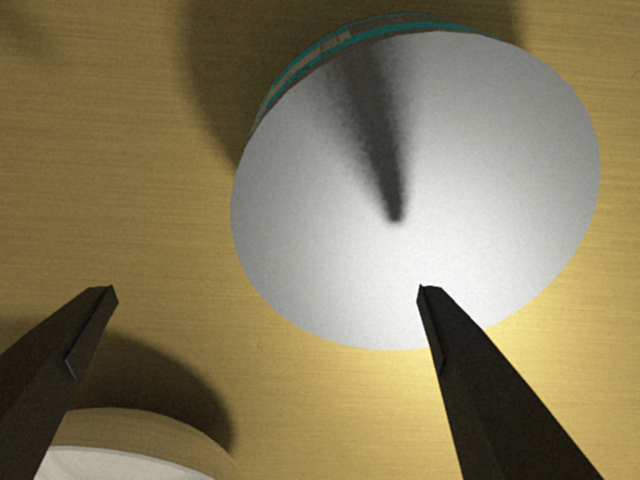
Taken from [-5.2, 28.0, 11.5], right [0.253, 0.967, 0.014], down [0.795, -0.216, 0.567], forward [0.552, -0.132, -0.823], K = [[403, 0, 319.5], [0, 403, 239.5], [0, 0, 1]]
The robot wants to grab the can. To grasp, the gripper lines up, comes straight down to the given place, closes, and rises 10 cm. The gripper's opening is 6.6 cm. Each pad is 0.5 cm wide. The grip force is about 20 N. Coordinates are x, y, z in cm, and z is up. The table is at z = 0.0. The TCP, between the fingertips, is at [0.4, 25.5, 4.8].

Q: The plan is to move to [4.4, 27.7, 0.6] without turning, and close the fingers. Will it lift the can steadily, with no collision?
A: No.

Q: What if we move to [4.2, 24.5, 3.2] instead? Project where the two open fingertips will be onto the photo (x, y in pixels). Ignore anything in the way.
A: [175, 353] and [389, 352]

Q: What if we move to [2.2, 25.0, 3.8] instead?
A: [153, 318] and [400, 317]

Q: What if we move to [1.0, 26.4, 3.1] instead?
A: [189, 259] and [442, 259]

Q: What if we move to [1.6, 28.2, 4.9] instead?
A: [253, 310] and [543, 309]

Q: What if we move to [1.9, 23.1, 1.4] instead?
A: [117, 269] and [325, 269]

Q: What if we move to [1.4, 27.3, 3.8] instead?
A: [220, 278] and [485, 278]
